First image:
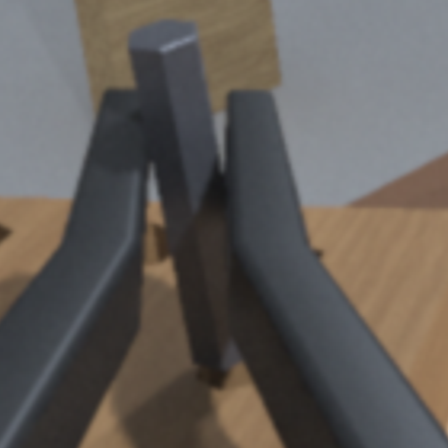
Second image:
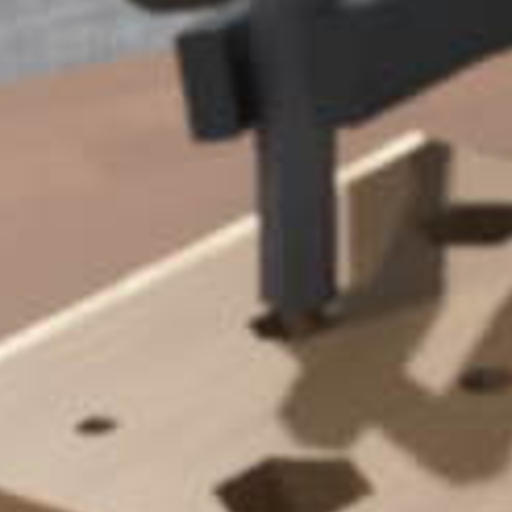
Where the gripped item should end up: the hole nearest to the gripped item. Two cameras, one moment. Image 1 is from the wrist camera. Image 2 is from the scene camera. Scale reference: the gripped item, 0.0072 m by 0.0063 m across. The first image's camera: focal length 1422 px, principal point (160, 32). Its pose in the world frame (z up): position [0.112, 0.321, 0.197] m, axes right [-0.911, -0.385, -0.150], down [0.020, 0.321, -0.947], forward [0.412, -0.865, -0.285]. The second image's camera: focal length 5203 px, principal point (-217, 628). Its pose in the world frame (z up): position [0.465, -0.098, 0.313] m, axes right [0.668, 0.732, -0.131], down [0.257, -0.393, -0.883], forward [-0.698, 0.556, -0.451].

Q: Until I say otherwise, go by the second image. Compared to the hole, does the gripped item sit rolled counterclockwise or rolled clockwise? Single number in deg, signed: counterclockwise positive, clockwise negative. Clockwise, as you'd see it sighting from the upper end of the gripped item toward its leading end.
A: 21

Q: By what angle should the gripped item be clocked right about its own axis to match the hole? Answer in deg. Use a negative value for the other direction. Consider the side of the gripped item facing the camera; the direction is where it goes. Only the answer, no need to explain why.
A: -21

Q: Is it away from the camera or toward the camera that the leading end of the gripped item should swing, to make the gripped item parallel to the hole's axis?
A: away

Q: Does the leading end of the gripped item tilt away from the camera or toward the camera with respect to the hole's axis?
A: toward

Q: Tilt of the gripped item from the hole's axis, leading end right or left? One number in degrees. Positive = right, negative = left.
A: -4

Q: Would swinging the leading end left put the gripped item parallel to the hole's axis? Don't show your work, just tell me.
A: no
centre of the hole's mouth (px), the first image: (234, 367)
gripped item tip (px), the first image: (223, 350)
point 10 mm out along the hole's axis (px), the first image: (221, 279)
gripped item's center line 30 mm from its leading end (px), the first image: (171, 85)
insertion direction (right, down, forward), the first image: [0.15, 0.95, 0.28]
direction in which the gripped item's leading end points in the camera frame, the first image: [0.18, 0.91, 0.39]
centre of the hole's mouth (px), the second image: (292, 322)
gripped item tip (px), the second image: (299, 301)
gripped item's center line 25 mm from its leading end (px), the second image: (293, 28)
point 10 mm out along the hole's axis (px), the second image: (282, 219)
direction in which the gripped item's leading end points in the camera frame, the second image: [0.06, 0.93, 0.37]
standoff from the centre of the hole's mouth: 2 mm
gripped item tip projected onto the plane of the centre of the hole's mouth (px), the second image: (301, 323)
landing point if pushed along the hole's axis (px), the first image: (226, 368)
